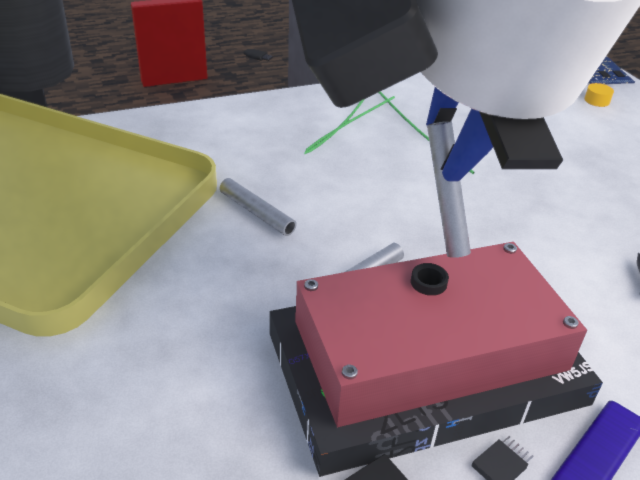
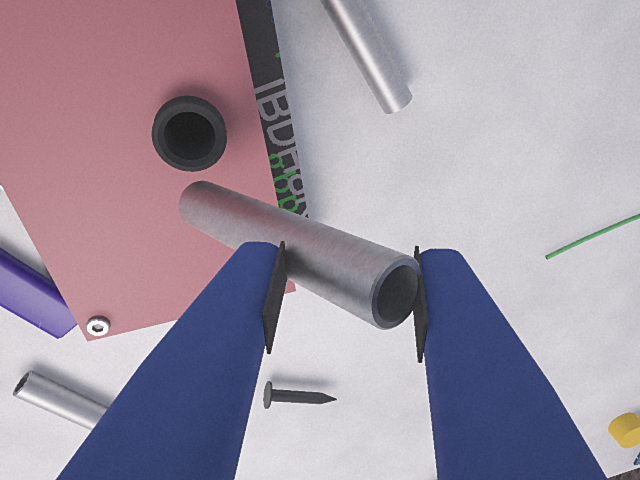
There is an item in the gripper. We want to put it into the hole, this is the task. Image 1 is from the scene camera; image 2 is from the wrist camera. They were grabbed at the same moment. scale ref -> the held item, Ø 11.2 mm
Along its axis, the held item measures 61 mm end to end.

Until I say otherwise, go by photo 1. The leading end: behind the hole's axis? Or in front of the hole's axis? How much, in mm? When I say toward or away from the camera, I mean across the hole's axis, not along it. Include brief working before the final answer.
Photo 1: leading end at (458, 253), hole at (430, 274)
Photo 2: leading end at (201, 204), hole at (189, 138)
Let g be the gap along the axis, d the offset away from photo 1's camera, and s the offset to the right in photo 1
s ≈ 10.8 mm
In photo 1 it looks 12.0 mm out along the axis: 0.76 g + 0.65 d - 0.01 s = 12.0
In photo 2 it looks 3.7 mm across the axis (right is positive): 0.97 d - 0.24 s = 3.7
Solving: g = 10.4 mm, d = 6.5 mm
Final answer: behind, 6.5 mm
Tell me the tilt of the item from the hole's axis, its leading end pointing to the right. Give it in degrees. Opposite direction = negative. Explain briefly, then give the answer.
Leading end at (458, 253)
50 mm back along its center line: (443, 148)
If it were straight, that would be at (479, 163)
The difference has a component of 39.2 px to the left
At about 2.34 px/mm, that's 39.2 / 2.34 = 16.8 mm
Its tail end leans asin(16.8 / 50) = 20° that way, so its leading end points to the right
Final answer: +20
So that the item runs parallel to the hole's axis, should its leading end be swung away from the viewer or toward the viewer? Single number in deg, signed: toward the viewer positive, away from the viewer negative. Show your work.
If it were straight, the item would be seen about 51° from end-on
It's seen about 74° from end-on
Its tail end leans 74 - 51 = 23° away from the viewer, so its leading end points toward the viewer
Final answer: -23
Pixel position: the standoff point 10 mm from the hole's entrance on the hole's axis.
(433, 258)
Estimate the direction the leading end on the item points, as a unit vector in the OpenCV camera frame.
[0.19, 0.96, 0.22]
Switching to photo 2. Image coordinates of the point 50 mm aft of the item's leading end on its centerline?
(344, 269)
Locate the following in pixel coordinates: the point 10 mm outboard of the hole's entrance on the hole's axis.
(188, 152)
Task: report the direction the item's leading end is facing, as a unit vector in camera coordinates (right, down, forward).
[-0.63, -0.26, 0.73]
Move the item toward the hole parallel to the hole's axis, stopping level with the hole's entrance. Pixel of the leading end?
(201, 185)
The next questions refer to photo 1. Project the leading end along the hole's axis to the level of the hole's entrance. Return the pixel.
(454, 270)
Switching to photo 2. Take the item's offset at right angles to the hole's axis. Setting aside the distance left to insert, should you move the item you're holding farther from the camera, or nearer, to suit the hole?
Nearer
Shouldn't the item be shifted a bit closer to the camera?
Yes
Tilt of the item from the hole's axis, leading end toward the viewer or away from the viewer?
away
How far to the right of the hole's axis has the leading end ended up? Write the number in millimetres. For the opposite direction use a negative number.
+3.2
